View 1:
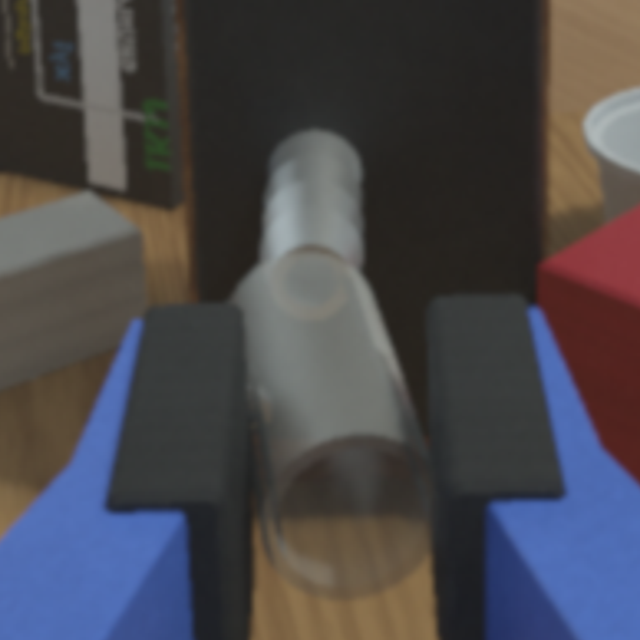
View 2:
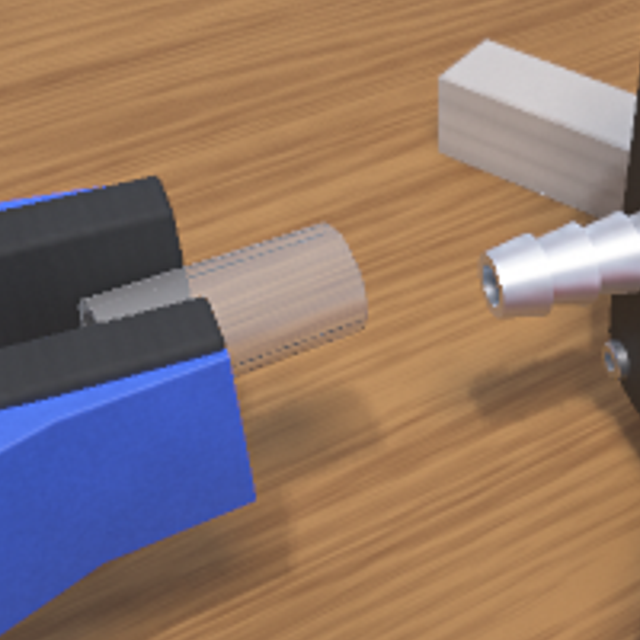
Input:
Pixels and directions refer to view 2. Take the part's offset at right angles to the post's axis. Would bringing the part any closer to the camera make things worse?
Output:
Yes

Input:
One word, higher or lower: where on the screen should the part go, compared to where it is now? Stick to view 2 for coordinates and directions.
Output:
lower

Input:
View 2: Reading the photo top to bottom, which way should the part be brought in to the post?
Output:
Toward the bottom

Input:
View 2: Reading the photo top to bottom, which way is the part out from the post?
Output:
Toward the top

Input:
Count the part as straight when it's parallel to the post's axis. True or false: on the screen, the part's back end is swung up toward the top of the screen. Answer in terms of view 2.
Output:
False

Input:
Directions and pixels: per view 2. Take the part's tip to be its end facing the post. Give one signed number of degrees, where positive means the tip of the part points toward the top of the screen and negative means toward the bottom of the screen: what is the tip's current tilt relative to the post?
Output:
6

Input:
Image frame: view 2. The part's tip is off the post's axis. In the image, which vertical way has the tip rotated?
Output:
Up

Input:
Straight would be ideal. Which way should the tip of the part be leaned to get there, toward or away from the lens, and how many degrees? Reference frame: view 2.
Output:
Toward the lens, 7°
